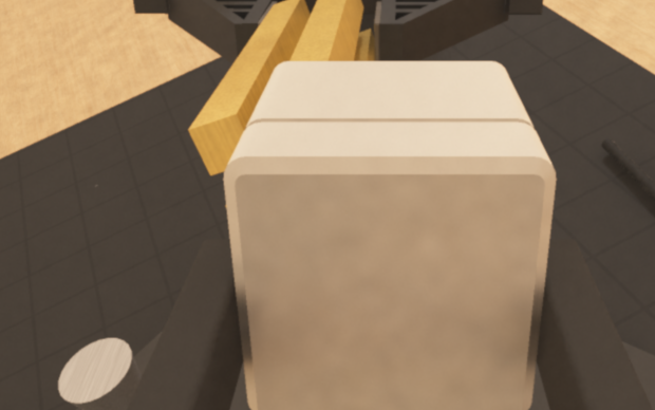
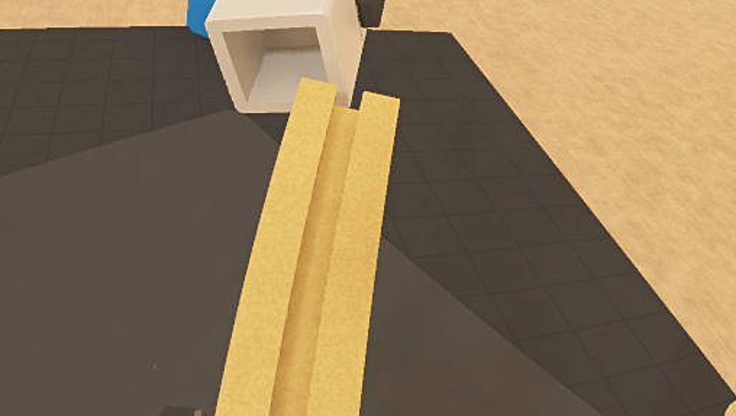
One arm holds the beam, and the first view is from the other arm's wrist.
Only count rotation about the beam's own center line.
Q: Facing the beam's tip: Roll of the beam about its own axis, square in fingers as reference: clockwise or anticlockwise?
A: anticlockwise
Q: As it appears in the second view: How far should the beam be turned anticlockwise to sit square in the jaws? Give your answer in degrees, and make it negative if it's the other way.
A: 19
